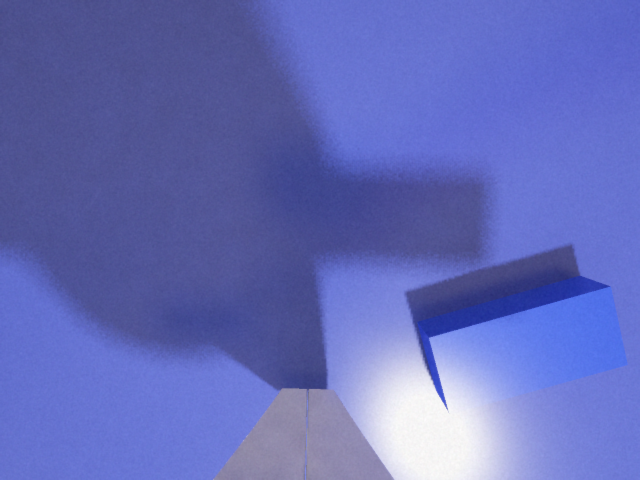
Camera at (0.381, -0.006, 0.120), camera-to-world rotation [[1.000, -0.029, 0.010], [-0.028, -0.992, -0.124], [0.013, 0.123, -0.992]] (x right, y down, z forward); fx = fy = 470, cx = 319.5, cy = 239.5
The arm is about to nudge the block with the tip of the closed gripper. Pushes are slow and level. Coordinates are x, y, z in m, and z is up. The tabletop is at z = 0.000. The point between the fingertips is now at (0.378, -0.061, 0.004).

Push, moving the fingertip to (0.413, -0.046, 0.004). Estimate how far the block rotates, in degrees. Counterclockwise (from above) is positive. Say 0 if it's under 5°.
-11
